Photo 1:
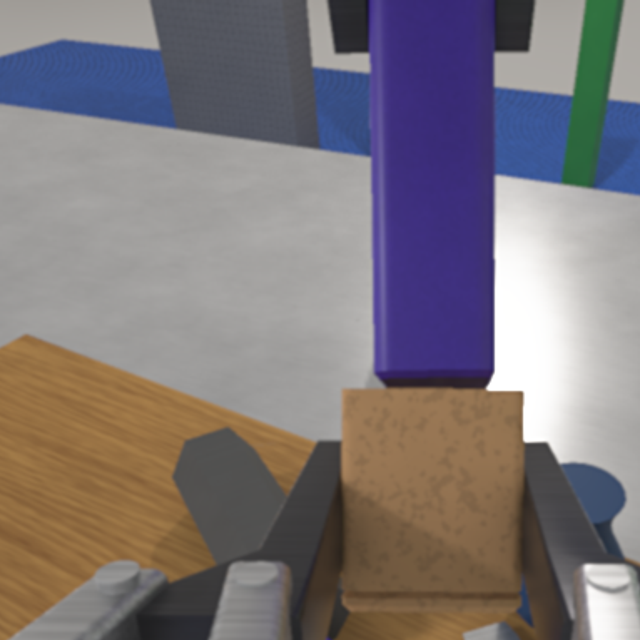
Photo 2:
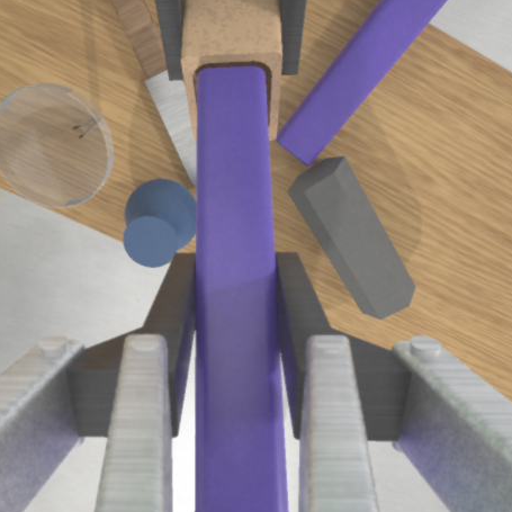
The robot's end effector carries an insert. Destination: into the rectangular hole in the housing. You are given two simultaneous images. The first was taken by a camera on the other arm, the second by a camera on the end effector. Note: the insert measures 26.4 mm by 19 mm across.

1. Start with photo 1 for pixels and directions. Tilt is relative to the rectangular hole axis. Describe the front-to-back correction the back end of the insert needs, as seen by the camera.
Leaning toward the camera
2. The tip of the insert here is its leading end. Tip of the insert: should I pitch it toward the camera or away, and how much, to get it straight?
Away, 2°
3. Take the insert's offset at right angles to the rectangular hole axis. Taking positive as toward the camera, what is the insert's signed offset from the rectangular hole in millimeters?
+2.8 mm
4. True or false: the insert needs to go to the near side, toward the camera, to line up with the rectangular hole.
False
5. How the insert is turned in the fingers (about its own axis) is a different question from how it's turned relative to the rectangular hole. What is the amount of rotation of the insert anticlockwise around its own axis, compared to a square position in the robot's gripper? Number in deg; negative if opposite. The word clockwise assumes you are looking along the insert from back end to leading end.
0
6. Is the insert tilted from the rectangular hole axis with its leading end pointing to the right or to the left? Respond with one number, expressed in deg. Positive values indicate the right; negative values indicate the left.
1
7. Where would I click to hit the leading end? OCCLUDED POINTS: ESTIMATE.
[436, 386]
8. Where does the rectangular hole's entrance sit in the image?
[433, 396]
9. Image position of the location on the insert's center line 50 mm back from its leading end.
[433, 81]
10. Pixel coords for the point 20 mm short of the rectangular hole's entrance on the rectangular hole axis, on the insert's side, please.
[434, 277]
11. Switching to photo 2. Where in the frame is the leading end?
[231, 99]
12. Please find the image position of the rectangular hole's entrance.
[233, 102]
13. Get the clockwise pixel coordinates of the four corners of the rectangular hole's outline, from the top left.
[190, 64], [272, 59], [269, 135], [201, 138]
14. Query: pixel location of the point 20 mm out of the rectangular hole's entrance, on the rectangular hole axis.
[233, 156]
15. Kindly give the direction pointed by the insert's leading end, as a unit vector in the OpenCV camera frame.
[-0.01, -0.94, 0.34]
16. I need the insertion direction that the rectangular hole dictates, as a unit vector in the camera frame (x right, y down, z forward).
[0.01, -0.93, 0.38]
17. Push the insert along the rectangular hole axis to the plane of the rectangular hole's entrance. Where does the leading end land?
[231, 95]
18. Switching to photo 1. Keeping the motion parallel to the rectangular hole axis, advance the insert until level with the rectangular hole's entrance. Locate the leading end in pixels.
[436, 395]
